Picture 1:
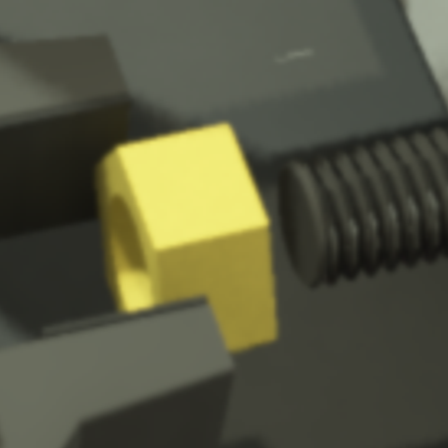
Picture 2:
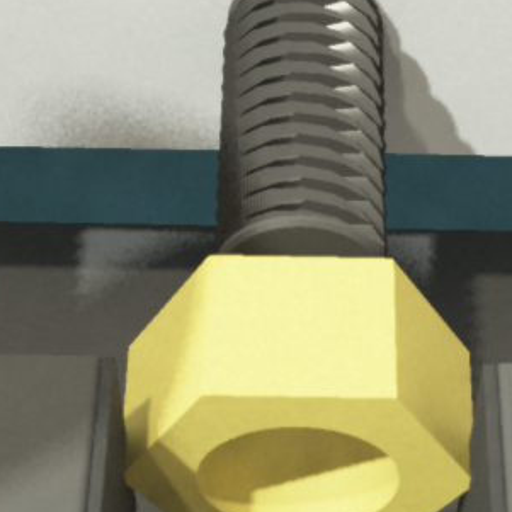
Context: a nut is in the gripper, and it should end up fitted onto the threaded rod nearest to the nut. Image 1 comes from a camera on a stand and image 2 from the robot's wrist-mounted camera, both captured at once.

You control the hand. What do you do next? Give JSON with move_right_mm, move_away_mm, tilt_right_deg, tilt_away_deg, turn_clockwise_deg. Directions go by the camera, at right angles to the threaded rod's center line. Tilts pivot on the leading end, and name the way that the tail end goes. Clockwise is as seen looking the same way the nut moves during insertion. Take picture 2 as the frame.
{"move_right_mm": 0.0, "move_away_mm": 0.0, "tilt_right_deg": 0, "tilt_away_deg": 0, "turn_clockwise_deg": 0}
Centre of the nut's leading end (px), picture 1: (238, 239)
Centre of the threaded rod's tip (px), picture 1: (297, 226)
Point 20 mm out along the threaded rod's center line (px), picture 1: (84, 273)
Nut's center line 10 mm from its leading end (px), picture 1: (132, 263)
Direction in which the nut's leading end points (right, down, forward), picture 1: [0.96, -0.24, 0.14]
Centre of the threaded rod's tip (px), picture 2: (300, 278)
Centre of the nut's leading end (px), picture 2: (299, 345)
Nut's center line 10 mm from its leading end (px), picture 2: (297, 477)
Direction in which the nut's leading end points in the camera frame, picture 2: [0.00, -0.86, 0.51]
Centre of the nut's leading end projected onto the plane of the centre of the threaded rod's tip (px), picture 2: (300, 278)
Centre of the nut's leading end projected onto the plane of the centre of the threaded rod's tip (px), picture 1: (297, 226)
